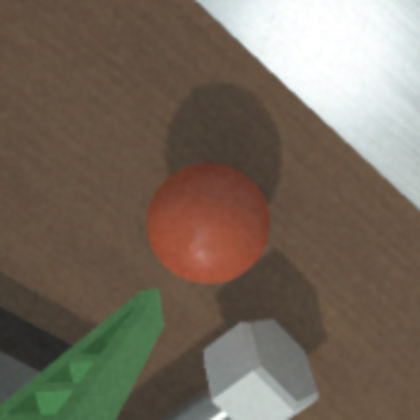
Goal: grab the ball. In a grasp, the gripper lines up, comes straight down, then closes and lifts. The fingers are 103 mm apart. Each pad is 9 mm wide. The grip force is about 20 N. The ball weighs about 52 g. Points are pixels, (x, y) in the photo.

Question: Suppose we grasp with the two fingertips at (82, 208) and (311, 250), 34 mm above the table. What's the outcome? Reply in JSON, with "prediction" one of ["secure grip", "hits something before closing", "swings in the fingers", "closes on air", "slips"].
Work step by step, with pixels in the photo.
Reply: Way in: clear.
The fingers overlap it by 21 mm from their tips.
Width at the pads: 52 mm
Once gripped, the pads press on it about 10° from head-on.
Weight: about 52 g
Center of mass: (209, 223), 2 mm horizontally from the middle of where it's gripped
The pads can hold that.
Answer: {"prediction": "secure grip"}
